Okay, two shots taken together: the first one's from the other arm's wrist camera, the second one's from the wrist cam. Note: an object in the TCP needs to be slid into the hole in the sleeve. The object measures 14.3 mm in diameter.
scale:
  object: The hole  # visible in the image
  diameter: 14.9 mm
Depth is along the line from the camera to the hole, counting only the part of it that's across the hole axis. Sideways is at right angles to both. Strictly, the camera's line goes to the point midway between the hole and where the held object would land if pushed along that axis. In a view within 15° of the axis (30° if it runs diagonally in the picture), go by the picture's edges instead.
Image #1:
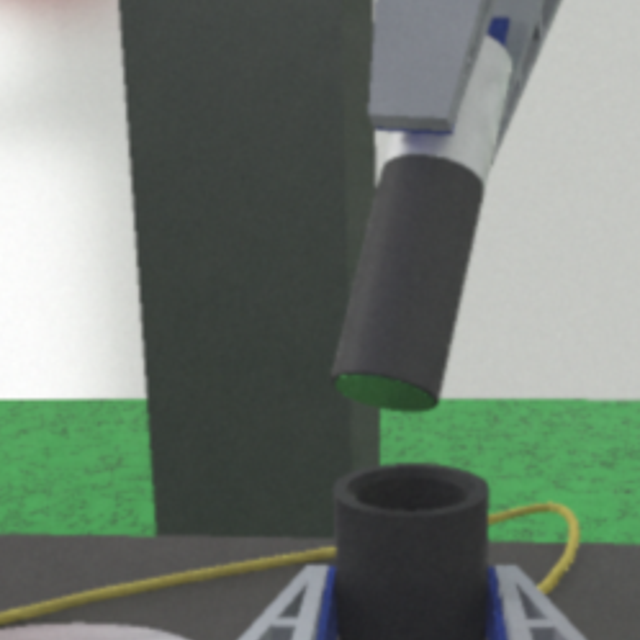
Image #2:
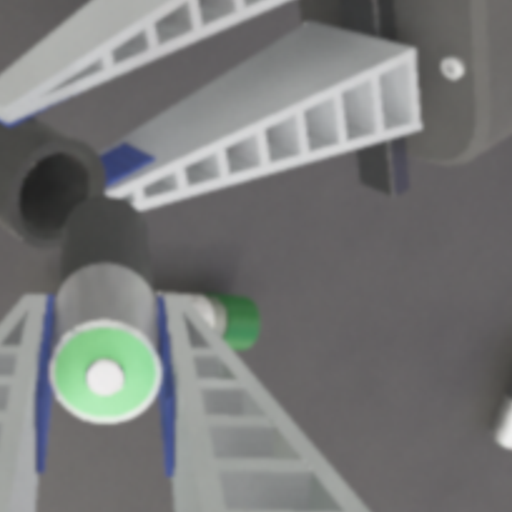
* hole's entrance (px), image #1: [410, 487]
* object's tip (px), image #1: [383, 394]
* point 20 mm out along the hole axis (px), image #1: [410, 339]
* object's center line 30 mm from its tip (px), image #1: [431, 186]
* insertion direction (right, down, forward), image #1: [0.02, 0.94, 0.33]
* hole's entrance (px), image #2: [58, 194]
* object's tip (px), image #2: [105, 234]
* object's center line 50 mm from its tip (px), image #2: [105, 373]
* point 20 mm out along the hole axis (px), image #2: [123, 233]
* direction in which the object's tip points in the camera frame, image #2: [0.07, -0.32, 0.95]
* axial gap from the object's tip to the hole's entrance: 12.9 mm
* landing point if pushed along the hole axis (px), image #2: [64, 209]
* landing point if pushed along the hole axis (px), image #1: [385, 488]

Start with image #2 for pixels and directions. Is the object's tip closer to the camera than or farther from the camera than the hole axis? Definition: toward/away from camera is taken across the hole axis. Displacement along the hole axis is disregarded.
farther

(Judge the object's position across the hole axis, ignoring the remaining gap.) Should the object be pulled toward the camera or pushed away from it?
pulled

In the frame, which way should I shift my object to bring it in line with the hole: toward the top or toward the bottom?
top

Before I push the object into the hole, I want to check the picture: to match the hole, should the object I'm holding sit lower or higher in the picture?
higher

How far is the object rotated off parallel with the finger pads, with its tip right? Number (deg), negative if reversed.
0.0

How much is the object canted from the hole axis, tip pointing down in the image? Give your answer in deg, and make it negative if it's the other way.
-17.4

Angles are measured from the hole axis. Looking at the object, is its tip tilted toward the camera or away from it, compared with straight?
away

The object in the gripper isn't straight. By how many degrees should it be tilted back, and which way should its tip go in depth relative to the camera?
30.7°, tip toward the camera
